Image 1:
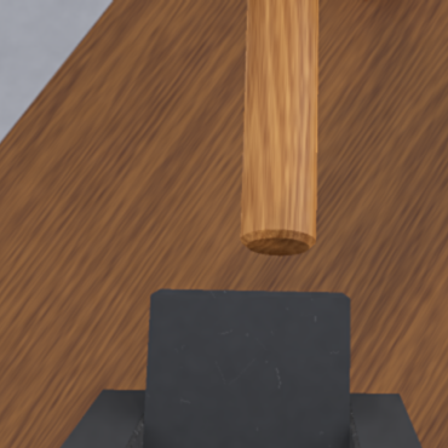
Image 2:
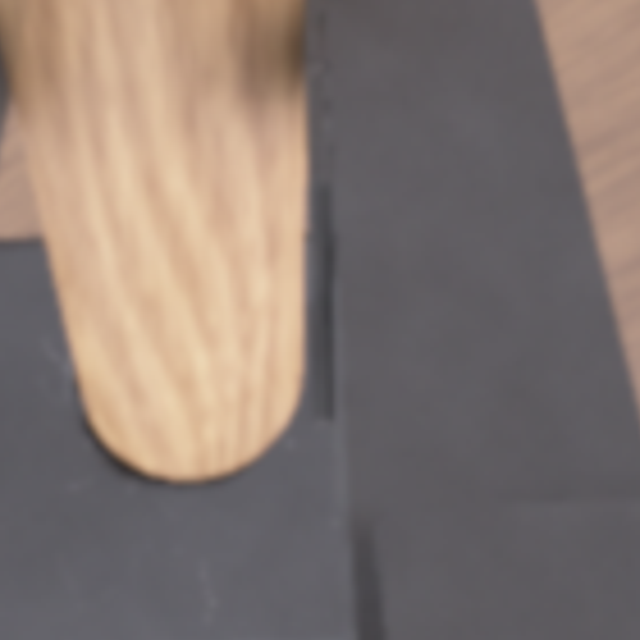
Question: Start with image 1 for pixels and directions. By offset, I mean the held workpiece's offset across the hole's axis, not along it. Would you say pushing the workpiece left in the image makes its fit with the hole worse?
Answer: No

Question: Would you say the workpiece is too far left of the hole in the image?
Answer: No

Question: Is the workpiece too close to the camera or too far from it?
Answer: Too close

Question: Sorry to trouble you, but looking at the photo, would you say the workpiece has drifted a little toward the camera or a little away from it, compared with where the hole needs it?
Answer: toward

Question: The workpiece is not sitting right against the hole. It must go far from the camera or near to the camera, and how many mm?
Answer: Far from the camera, by 4.5 mm.
